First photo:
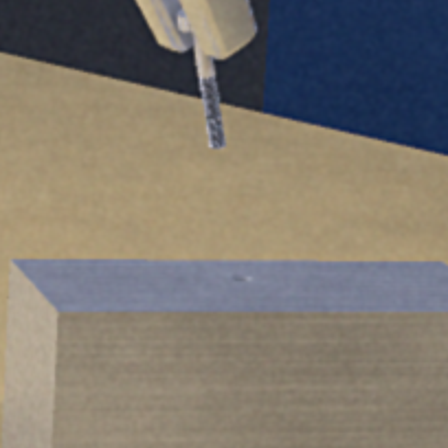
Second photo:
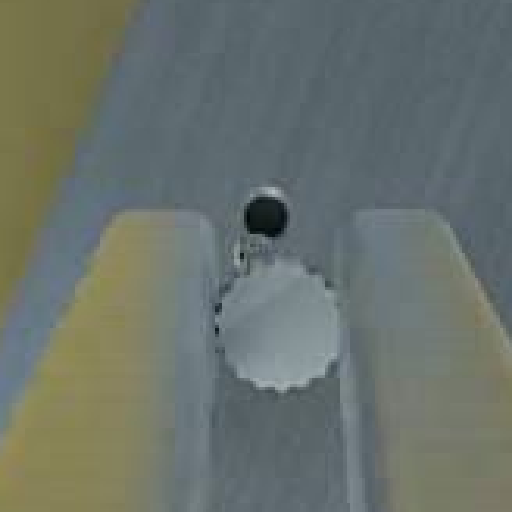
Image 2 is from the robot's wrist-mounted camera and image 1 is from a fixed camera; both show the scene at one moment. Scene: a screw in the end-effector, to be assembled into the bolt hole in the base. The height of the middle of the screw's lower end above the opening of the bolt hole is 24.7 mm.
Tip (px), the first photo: (218, 146)
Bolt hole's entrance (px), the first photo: (241, 278)
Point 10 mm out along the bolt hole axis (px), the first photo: (245, 224)
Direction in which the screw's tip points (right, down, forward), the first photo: [0.16, 0.90, 0.40]
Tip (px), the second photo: (255, 254)
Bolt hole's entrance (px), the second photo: (265, 216)
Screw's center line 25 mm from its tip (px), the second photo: (278, 324)
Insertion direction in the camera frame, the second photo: [0.05, 0.24, 0.97]
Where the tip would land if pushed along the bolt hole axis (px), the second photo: (258, 298)
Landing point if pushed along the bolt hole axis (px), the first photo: (210, 280)
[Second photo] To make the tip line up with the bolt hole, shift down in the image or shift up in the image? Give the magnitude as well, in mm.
Up, 6.8 mm
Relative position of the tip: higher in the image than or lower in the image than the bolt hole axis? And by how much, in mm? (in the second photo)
Lower, 6.8 mm
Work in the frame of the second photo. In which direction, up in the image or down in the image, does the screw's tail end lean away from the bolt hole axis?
Down
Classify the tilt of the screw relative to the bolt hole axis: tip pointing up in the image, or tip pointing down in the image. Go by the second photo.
Up
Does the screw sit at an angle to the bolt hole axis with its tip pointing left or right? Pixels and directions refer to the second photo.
Left
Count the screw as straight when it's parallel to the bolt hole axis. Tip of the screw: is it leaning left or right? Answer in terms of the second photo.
Left.
